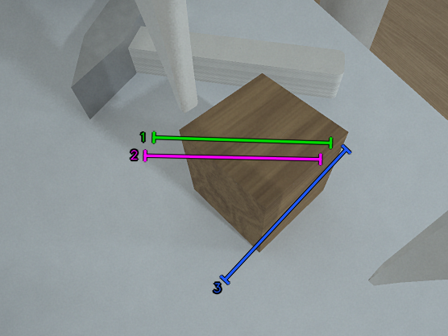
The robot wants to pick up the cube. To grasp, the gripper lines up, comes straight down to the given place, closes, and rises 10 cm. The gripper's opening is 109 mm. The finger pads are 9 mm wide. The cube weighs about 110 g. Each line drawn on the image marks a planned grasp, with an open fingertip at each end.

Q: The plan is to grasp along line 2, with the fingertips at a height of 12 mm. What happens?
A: It slips out as the fingers close.
